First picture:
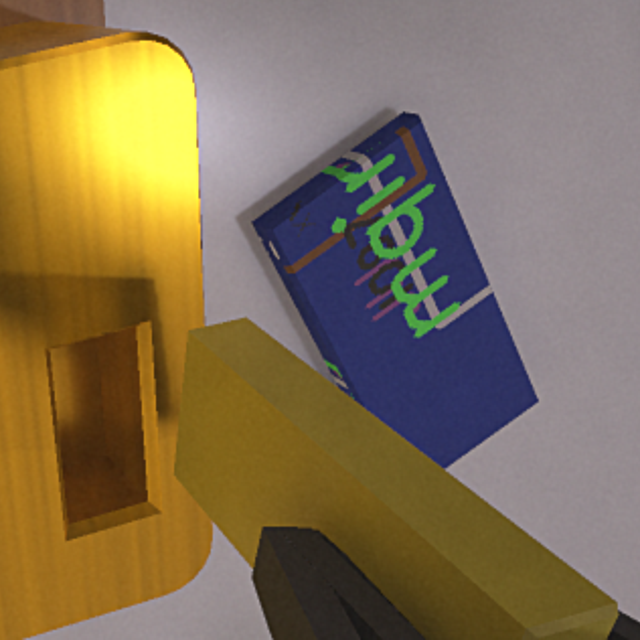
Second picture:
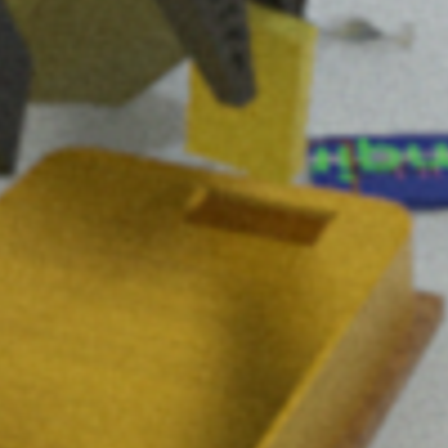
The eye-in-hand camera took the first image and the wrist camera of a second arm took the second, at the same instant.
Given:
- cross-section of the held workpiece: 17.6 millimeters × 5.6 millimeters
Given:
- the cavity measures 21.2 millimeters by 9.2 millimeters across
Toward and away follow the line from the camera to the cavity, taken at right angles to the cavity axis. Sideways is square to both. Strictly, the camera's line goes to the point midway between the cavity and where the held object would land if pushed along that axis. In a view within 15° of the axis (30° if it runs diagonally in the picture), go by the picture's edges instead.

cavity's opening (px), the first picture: x=106, y=434
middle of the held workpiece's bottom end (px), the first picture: x=205, y=396
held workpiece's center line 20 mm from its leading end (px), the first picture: x=426, y=612
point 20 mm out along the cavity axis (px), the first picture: x=277, y=616
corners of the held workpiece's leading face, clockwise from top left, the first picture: x=185, y=327, x=243, y=314, x=223, y=458, x=170, y=471
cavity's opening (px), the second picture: x=256, y=216
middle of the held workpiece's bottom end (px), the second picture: x=243, y=163
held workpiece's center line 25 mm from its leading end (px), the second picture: x=255, y=21
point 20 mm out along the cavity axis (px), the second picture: x=249, y=99
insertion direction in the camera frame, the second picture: [-0.05, 0.82, 0.57]
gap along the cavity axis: 0.42 cm
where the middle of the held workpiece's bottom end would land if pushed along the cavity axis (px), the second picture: x=245, y=186
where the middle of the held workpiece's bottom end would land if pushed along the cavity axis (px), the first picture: x=173, y=371

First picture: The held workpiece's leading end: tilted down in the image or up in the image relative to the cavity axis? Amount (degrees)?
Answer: up, 6°

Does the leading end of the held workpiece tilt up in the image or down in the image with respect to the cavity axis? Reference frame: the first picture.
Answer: up

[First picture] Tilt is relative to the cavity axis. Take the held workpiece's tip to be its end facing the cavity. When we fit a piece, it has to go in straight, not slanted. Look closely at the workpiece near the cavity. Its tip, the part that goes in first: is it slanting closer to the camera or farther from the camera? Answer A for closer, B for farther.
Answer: A

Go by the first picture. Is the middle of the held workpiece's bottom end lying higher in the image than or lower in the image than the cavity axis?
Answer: higher

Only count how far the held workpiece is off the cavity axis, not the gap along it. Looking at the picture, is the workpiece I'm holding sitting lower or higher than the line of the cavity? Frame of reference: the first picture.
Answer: higher

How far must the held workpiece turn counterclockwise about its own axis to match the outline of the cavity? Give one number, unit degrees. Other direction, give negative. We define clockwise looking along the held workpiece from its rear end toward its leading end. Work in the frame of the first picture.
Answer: +1

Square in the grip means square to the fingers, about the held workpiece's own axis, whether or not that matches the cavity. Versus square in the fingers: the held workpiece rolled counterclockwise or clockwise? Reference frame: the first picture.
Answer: counterclockwise

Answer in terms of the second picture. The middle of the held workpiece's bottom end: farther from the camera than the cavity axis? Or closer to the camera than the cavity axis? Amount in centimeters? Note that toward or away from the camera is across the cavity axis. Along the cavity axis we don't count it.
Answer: farther, 0.91 cm

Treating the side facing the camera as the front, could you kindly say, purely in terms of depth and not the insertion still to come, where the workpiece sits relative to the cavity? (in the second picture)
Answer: Behind it
